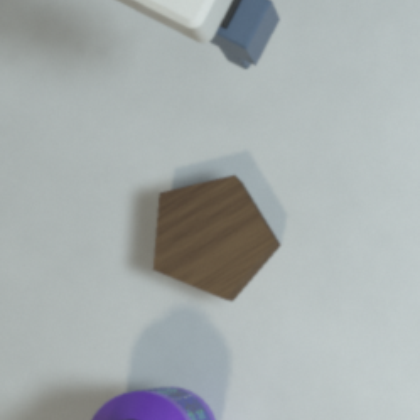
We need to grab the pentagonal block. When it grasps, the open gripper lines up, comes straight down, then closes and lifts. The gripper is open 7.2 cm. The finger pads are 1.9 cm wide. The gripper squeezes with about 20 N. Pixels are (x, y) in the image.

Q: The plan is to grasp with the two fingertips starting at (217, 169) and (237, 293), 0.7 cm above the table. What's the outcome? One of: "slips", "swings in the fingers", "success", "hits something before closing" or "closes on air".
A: hits something before closing
